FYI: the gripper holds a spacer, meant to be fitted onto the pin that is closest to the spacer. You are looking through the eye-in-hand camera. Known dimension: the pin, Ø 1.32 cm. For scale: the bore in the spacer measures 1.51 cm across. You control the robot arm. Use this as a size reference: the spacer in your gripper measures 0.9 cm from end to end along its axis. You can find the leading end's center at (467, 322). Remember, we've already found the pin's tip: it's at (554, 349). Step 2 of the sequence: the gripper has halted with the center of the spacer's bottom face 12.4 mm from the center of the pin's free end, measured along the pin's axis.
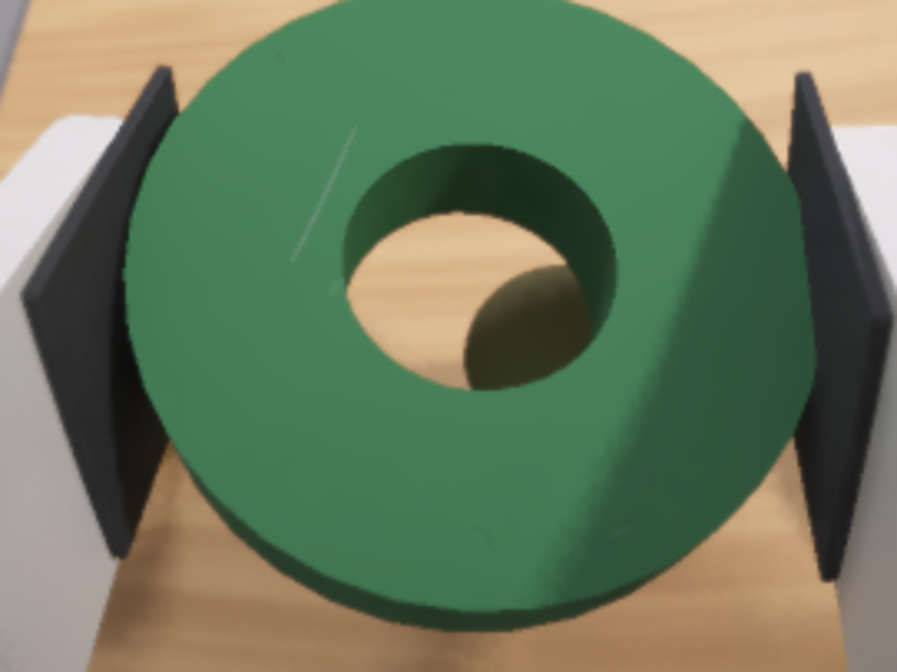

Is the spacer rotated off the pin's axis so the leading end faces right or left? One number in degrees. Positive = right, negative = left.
-20.3

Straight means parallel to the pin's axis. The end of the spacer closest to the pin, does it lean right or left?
It leans left.

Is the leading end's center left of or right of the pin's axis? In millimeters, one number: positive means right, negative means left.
-2.7

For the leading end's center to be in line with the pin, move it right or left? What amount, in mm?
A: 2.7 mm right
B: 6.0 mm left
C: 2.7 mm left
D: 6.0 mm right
A

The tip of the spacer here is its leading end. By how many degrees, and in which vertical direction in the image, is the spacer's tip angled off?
1.9° down

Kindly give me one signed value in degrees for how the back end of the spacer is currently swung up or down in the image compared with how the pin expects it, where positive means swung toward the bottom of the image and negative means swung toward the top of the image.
-1.9°

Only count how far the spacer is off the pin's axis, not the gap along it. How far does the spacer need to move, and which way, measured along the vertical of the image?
2.4 mm toward the top

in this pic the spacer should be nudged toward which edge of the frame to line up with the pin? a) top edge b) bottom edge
a

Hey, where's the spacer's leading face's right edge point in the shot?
(774, 339)

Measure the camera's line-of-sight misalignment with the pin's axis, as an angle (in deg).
22.7

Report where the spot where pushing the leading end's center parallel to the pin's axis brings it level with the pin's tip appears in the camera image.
(516, 382)

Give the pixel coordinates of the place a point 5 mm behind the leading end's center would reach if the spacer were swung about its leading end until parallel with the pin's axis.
(443, 292)
